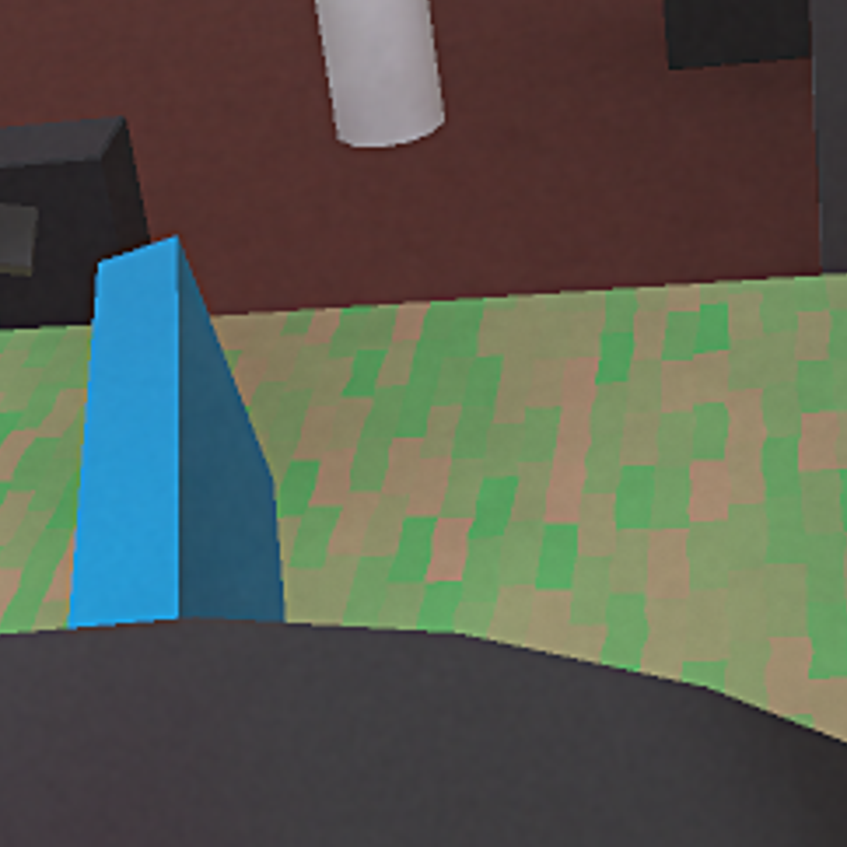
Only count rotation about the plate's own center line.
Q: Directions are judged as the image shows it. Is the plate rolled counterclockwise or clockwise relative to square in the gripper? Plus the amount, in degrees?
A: 19.3° counterclockwise

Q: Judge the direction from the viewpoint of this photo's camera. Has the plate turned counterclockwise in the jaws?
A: Yes

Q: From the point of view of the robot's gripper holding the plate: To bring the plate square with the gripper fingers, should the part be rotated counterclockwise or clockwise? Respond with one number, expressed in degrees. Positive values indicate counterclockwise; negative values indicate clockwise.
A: -19.3
